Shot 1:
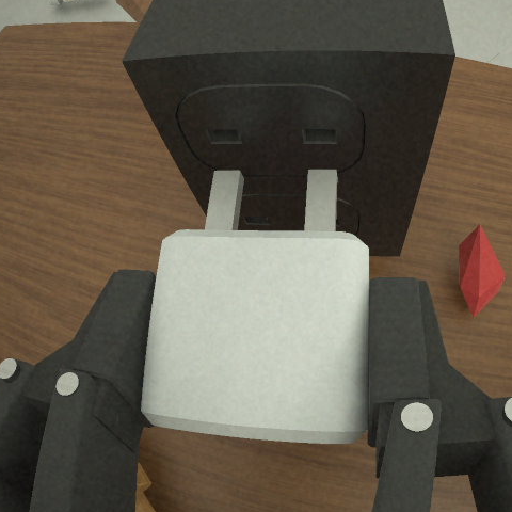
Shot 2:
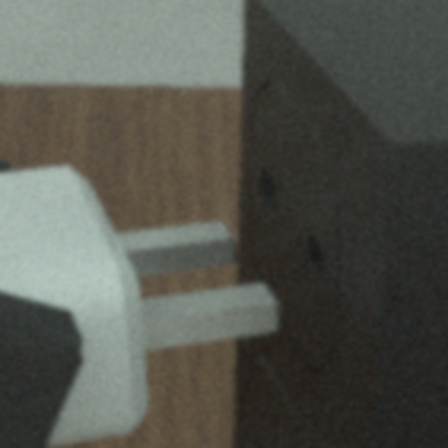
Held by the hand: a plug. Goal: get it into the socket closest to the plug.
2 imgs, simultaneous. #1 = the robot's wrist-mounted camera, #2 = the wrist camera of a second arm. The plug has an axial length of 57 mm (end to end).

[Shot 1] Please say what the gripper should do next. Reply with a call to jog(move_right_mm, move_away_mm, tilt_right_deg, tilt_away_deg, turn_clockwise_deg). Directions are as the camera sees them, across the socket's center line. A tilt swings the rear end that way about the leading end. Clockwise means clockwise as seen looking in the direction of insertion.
jog(-2.1, -6.2, -1, -3, 2)
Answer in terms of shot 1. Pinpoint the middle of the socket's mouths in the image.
(270, 136)
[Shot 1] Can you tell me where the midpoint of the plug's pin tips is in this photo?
(275, 172)
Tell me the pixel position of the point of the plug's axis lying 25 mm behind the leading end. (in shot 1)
(265, 278)
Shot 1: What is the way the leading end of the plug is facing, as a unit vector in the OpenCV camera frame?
[0.02, -0.90, 0.44]
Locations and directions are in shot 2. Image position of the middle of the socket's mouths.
(290, 223)
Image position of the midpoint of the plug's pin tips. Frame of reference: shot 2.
(251, 273)
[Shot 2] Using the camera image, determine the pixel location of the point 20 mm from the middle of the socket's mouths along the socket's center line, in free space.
(141, 234)
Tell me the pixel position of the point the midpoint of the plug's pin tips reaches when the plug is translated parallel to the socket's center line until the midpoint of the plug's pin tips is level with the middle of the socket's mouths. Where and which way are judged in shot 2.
(290, 269)
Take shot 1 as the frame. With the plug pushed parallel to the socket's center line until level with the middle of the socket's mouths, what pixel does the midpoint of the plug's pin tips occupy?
(277, 153)
